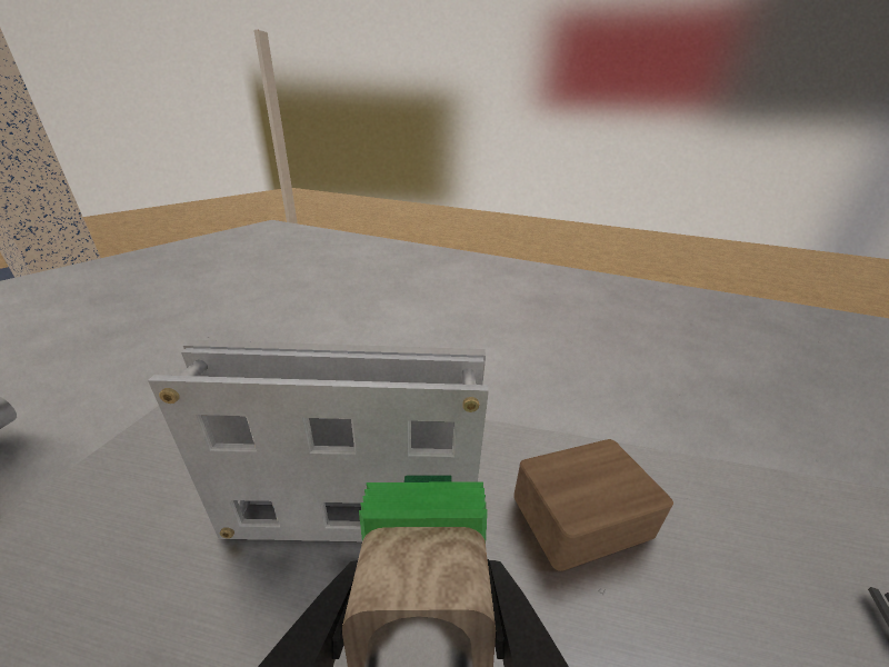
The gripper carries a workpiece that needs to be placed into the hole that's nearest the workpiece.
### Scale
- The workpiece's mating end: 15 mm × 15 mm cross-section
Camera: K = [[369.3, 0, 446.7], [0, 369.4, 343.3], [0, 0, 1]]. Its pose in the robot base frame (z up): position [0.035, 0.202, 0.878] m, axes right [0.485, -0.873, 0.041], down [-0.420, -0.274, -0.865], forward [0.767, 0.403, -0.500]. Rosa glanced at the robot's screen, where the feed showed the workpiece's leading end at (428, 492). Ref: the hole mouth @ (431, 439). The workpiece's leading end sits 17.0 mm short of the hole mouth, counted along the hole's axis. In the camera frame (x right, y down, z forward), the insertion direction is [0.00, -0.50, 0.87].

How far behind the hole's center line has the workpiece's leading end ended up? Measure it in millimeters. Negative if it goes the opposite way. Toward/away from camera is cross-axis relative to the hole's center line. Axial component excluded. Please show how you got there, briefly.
Tip at (428, 492), hole at (431, 439)
Gap along the axis ≈ 17.0 mm
Pushed straight in, it lands at (430, 453)
Its miss has a component of 14.0 px away from the viewer
Scale that way ≈ 2.0 px/mm
Offset = 14.0 / 2.0 = 7.0 mm
So: 7.0
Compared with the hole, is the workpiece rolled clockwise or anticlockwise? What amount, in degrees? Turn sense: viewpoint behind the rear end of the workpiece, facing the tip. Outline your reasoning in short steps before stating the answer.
Across its tip, its midline runs from (407, 492) to (450, 492)
Matched to the hole, that would run from (407, 492) to (450, 493)
So it's rolled about 2° anticlockwise
So: 2° anticlockwise
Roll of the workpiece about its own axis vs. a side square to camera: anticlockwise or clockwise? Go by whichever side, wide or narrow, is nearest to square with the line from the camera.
Anticlockwise
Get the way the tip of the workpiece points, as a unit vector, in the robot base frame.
[0.86, 0.48, -0.15]
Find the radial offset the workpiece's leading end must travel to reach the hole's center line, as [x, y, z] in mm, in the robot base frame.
[0.1, -0.3, 7.0]
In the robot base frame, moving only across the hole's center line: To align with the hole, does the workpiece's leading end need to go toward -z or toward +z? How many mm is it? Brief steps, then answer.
Move to the right ≈ 0.2 mm, along [0.49, -0.87, -0.01]
Move away from the viewer ≈ -7.0 mm, along [-0.01, 0.01, -1.00]
z: 0.2 × -0.01 + -7.0 × -1.0 = 7.0 mm
So: 7.0 mm +z
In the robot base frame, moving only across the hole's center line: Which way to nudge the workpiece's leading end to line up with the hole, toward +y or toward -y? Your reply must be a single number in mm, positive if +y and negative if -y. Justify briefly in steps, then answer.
Move to the right ≈ 0.2 mm, along [0.49, -0.87, -0.01]
Move away from the viewer ≈ -7.0 mm, along [-0.01, 0.01, -1.00]
y: 0.2 × -0.87 + -7.0 × 0.01 = -0.2 mm
So: -0.2
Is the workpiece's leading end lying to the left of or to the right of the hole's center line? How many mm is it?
0.2 mm left
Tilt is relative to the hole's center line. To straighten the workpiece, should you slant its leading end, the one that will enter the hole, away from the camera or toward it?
toward
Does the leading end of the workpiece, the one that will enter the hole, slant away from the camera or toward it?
away
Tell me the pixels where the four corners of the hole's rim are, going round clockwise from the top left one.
(409, 422), (454, 423), (452, 455), (410, 454)
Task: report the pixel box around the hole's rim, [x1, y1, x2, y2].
[409, 422, 454, 455]
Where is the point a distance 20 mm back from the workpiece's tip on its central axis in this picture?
(426, 545)
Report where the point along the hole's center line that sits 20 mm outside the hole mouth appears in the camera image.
(429, 486)
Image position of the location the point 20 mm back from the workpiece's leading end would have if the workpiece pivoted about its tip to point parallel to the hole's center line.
(426, 553)
